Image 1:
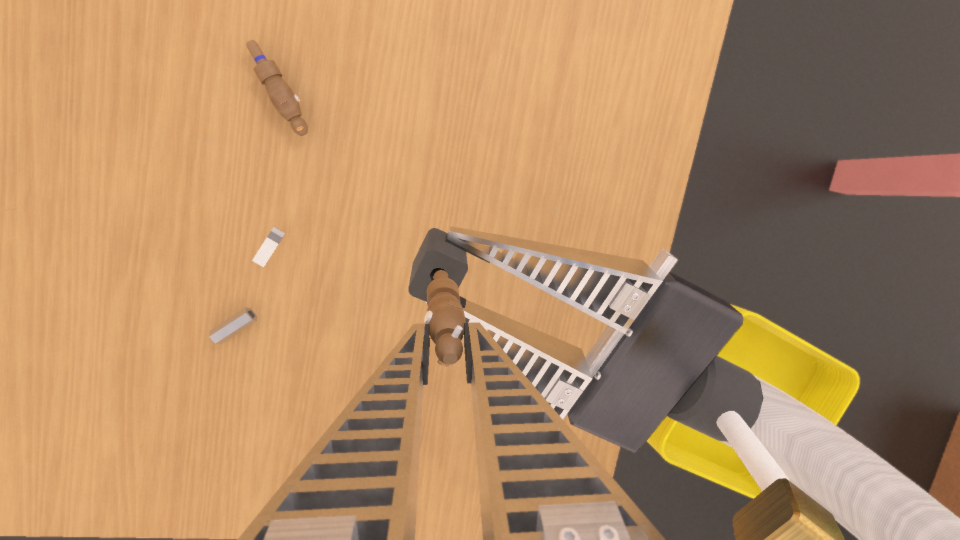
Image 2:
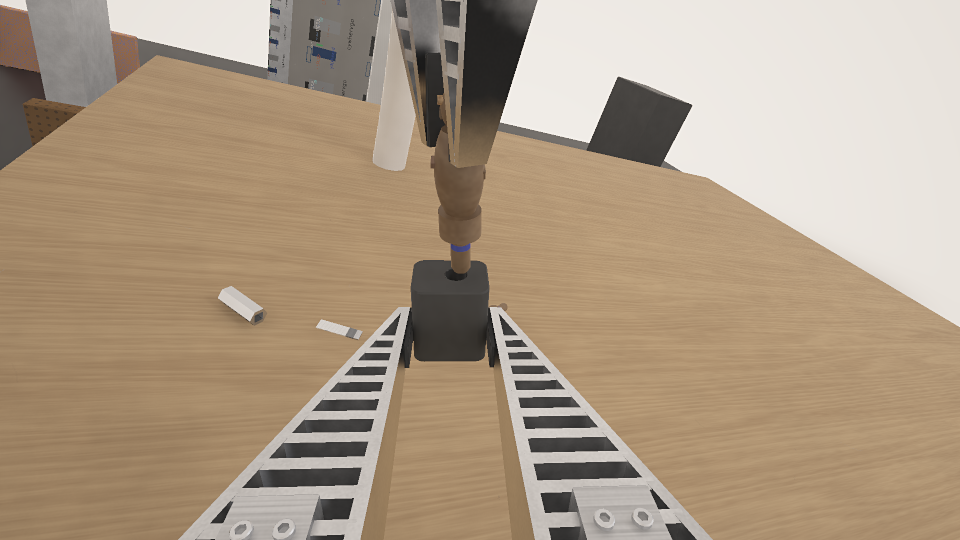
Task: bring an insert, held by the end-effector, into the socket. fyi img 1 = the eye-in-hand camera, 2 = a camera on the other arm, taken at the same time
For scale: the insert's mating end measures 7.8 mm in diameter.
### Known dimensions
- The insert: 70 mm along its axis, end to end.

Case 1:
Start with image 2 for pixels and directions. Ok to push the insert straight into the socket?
Not yet. Tilt the insert's back end 5 deg away from the camera, pivoting on its leading end. Shift the insert 2 mm left and 1 mm away from the camera. Then guide it straight in.
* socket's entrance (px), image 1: (438, 275)
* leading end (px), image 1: (440, 275)
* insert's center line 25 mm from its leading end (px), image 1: (443, 299)
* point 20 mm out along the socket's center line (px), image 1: (437, 292)
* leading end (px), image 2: (460, 269)
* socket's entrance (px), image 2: (456, 274)
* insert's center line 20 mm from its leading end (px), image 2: (460, 226)
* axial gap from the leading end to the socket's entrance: 3 mm
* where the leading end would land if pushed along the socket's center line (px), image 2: (460, 275)
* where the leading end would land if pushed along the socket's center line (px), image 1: (440, 273)
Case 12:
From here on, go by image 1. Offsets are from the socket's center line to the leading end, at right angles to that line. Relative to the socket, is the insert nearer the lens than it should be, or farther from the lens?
Nearer
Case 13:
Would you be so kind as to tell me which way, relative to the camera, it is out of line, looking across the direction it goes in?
Toward the camera
